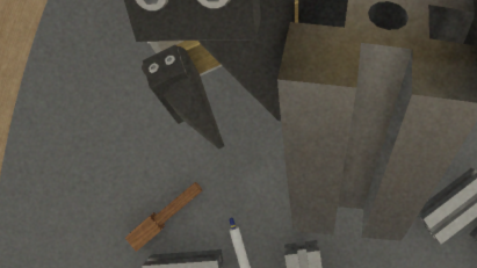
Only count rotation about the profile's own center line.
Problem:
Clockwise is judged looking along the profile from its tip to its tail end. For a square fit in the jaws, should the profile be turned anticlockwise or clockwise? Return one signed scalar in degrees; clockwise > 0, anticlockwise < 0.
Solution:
+5
